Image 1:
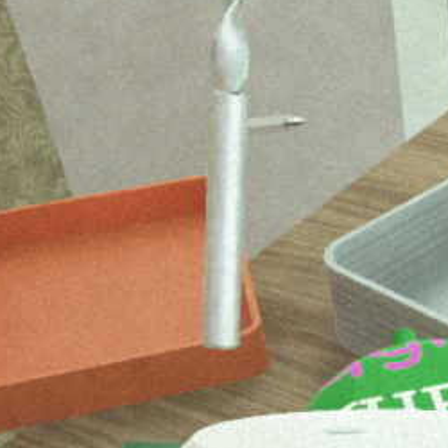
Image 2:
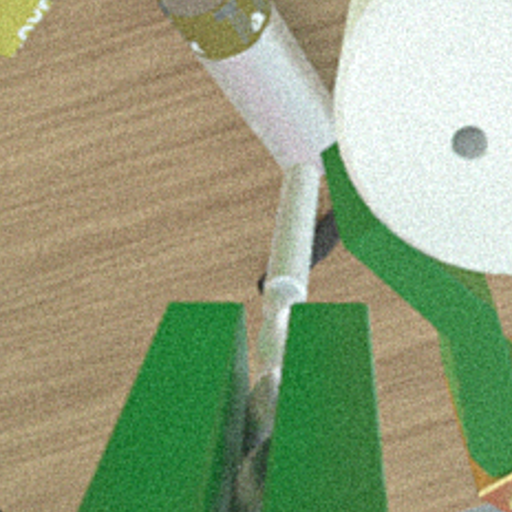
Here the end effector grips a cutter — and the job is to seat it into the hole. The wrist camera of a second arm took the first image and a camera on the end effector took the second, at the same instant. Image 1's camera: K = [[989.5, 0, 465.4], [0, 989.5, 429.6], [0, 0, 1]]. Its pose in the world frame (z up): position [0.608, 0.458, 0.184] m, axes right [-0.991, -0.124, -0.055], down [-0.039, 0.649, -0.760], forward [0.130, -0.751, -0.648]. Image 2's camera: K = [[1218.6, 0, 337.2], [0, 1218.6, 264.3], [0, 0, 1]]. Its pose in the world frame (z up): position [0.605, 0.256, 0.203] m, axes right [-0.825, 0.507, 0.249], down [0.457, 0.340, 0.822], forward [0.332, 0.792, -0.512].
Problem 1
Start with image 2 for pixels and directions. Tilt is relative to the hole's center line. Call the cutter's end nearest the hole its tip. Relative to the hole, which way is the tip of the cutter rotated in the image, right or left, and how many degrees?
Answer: Left, 2 degrees
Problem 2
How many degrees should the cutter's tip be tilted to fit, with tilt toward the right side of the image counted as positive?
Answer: 2°
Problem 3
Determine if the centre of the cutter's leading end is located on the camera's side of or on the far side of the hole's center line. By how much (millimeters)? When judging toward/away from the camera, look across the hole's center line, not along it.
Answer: far side, 2.3 mm
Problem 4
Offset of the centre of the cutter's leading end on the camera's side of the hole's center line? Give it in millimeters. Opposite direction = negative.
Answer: -2.3
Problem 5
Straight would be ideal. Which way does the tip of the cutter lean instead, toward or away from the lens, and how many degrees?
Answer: Away from the lens, 2°
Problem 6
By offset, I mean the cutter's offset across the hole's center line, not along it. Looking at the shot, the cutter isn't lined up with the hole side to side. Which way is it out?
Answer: Left
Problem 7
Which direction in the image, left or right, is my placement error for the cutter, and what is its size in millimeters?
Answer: Left, 20.3 mm
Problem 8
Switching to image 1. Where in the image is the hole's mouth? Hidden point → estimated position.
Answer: (342, 430)
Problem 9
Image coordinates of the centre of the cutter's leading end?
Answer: (220, 347)
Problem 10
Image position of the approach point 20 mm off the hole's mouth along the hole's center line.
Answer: (343, 240)
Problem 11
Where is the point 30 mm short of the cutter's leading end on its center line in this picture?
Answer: (229, 86)
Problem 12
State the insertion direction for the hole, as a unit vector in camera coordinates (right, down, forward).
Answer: [-0.02, 0.99, 0.14]
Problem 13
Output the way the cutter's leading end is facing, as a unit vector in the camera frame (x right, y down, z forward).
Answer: [-0.07, 0.99, 0.13]
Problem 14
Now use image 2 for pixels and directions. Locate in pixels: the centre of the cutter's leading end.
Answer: (301, 176)
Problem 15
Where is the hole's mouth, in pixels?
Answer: (469, 144)
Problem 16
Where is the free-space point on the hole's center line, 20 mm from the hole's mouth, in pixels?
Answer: (474, 219)
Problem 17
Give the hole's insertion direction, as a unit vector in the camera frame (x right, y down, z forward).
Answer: [0.07, -0.51, 0.86]
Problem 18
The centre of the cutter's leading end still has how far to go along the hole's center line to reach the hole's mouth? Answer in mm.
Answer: 7.8 mm
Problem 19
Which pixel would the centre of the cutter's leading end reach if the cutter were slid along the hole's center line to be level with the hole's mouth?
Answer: (307, 149)
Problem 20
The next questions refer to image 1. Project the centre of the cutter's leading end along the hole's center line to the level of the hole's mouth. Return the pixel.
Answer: (221, 413)
